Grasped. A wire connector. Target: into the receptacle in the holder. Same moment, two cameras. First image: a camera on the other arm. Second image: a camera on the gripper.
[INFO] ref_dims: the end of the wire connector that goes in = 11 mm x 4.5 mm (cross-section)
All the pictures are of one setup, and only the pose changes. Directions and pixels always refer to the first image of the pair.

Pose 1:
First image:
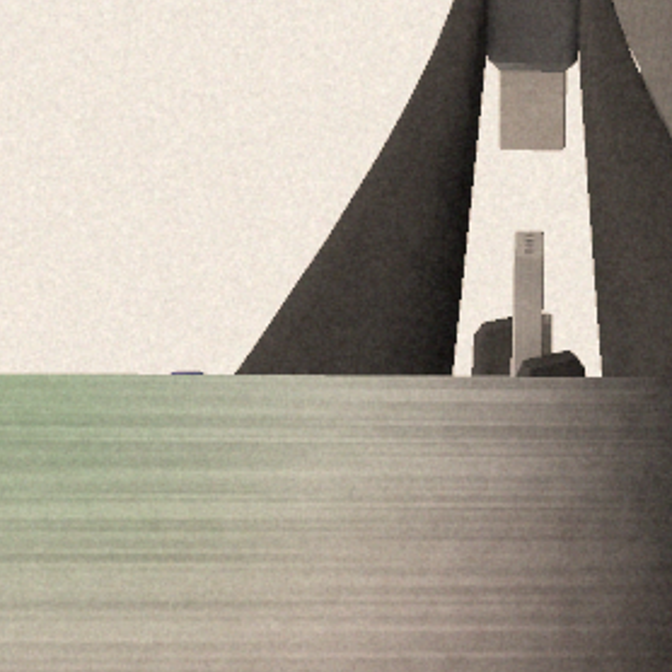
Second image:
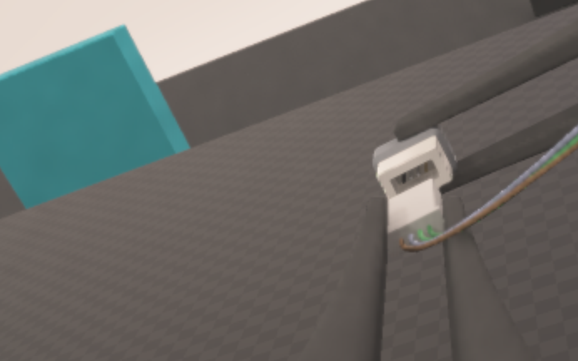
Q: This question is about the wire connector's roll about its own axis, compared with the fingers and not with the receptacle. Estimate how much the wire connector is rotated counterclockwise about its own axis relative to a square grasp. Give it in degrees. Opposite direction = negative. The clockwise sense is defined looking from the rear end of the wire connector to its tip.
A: 27
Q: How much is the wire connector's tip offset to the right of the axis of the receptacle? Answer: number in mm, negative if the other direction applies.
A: -0.1
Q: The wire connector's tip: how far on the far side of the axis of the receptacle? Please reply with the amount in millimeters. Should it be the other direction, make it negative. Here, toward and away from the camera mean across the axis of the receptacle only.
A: 0.0
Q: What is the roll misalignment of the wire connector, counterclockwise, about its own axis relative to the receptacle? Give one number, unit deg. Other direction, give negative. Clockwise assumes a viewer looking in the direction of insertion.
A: 0
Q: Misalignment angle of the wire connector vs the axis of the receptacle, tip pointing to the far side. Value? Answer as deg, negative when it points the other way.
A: 0
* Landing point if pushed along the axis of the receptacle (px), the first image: [530, 133]
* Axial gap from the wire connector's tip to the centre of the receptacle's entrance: 17.0 mm

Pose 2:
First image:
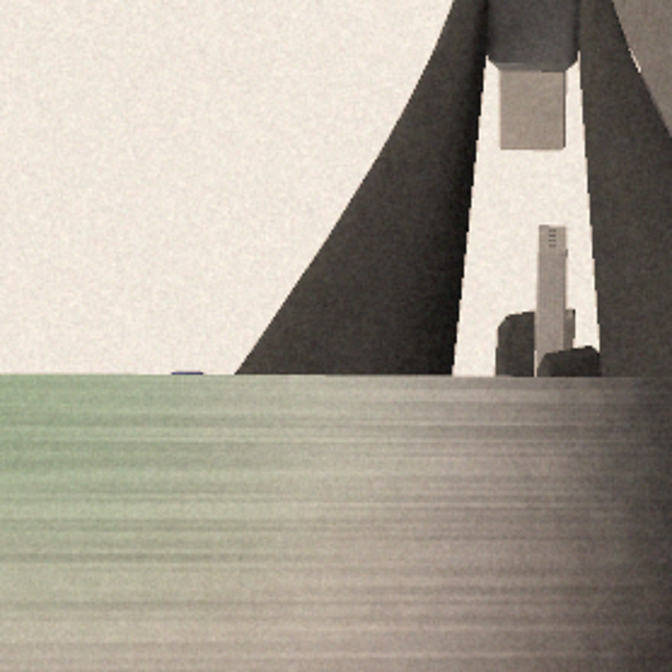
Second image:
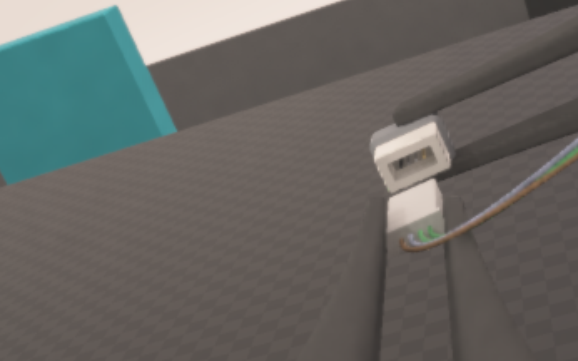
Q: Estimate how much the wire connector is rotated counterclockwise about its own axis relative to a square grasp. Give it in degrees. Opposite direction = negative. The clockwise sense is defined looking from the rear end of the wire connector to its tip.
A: 24
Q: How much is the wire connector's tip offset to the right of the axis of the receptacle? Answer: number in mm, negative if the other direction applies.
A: 3.3
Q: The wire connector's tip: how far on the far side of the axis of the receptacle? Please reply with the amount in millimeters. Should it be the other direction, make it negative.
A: 0.8
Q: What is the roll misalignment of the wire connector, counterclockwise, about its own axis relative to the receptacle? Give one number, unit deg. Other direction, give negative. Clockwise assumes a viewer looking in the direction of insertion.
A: 1
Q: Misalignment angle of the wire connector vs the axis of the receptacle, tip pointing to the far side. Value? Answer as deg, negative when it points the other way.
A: 0
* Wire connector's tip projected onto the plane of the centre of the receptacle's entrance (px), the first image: [554, 132]
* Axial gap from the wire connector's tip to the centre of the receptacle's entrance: 16.4 mm

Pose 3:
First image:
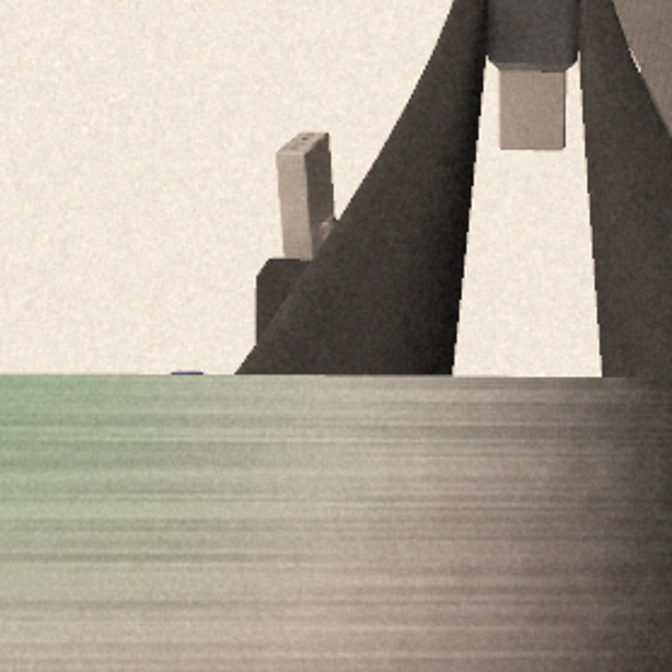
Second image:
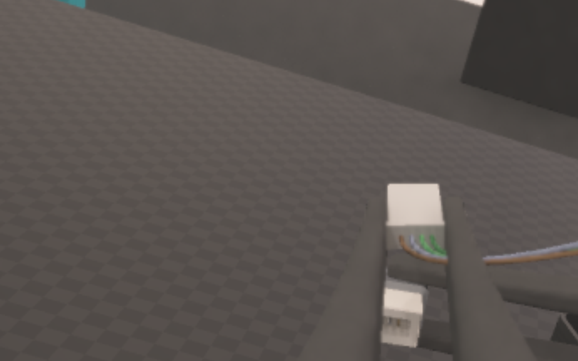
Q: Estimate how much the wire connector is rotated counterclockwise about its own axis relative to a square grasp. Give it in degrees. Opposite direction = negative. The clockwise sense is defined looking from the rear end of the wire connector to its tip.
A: 0
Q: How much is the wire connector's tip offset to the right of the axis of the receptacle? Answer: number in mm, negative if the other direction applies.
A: -32.7
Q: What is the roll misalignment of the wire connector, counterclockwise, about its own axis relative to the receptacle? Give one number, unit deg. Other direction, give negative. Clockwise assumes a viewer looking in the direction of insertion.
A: 10
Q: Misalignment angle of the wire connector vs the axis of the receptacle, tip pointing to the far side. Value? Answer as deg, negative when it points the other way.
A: 2
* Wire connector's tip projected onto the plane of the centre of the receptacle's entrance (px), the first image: [302, 132]
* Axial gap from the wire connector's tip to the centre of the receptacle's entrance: 1.3 mm

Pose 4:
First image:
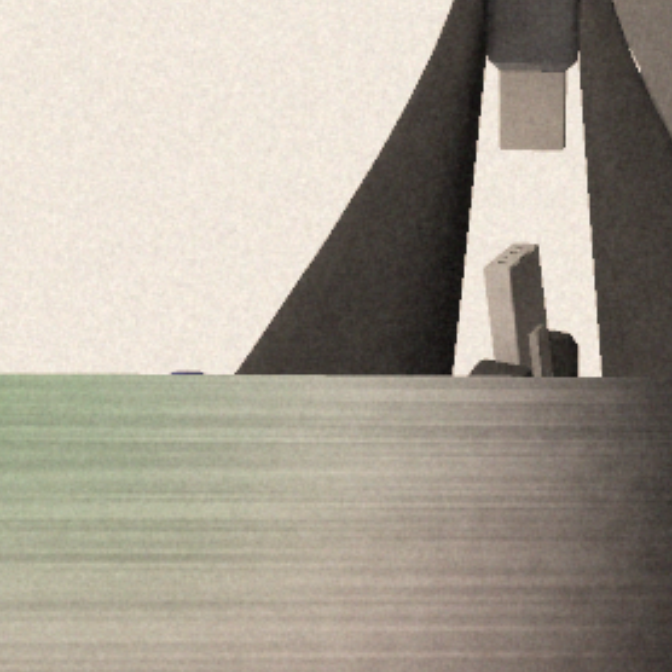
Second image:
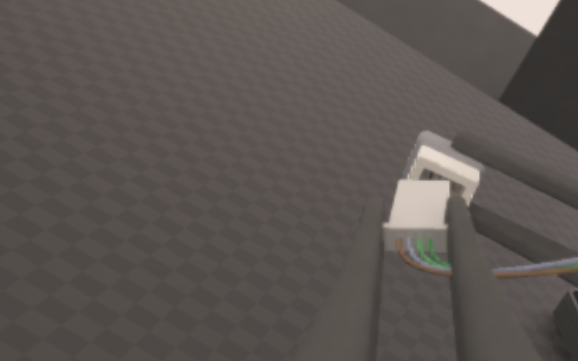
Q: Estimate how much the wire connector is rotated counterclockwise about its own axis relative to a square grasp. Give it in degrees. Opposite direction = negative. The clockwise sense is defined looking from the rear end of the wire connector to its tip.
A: 1
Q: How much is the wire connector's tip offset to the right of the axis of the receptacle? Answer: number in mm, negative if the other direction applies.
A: -2.8
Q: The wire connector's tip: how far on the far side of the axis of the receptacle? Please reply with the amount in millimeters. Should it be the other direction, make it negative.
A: 4.3
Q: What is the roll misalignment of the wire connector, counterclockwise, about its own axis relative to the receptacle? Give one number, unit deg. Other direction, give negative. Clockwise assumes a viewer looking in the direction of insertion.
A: 24
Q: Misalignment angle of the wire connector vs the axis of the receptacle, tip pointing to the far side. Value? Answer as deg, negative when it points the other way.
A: 3
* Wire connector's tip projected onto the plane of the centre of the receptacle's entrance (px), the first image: [512, 124]
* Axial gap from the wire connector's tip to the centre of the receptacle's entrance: 20.7 mm
